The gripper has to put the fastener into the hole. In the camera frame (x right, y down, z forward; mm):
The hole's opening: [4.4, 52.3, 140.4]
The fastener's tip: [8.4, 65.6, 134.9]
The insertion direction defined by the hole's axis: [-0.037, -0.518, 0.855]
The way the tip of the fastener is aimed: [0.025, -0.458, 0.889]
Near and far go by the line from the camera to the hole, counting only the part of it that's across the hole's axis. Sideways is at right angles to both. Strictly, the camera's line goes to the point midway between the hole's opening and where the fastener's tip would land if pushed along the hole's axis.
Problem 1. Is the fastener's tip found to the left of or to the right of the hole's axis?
Right

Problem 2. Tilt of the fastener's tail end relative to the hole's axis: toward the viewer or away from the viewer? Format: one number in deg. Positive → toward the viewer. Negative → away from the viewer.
4

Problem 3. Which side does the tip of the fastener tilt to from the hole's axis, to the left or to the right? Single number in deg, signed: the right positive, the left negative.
3

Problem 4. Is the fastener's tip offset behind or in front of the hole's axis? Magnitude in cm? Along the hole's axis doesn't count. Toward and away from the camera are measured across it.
Behind, 0.9 cm
